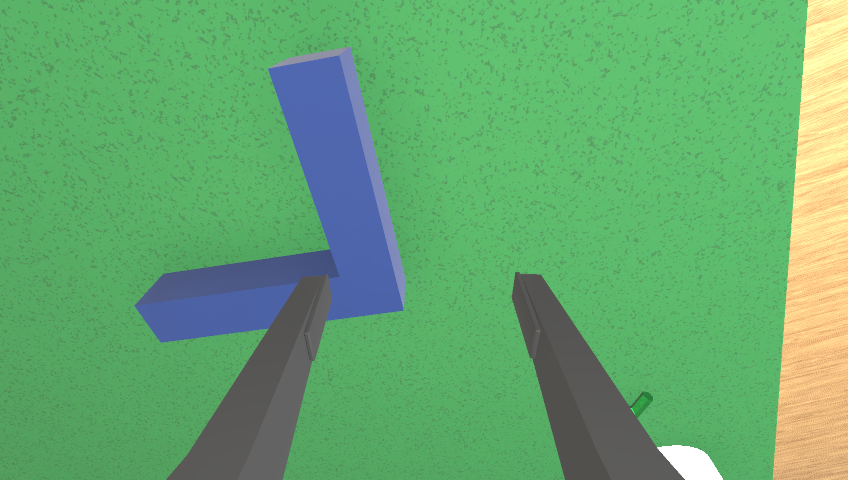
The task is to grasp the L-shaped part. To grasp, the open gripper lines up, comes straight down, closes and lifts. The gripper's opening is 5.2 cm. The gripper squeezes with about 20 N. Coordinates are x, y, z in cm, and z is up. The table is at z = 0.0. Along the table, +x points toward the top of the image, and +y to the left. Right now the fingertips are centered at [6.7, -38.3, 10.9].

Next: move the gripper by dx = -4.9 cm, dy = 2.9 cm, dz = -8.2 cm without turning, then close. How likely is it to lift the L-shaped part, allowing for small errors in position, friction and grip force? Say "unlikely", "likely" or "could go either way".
could go either way

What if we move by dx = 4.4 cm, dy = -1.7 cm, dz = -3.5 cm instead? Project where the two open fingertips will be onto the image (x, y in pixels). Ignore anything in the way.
[390, 99] and [562, 98]

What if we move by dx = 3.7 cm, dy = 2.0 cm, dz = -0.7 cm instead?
[235, 153] and [443, 151]

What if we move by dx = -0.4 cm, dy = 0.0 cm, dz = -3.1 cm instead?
[348, 240] and [494, 238]

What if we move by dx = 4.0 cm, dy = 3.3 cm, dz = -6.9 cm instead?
[265, 89] and [403, 88]

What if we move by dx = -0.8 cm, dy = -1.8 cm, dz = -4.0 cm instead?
[400, 237] and [537, 236]

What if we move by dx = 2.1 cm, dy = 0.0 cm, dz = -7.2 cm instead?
[357, 137] and [484, 136]

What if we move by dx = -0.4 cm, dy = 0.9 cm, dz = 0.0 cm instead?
[302, 299] and [481, 297]
